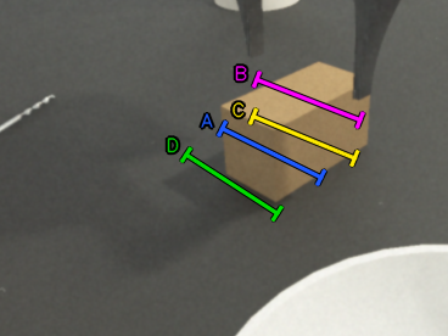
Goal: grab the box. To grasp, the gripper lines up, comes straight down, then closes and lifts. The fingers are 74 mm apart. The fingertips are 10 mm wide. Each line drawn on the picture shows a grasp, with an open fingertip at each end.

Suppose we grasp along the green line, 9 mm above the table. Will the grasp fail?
Yes.
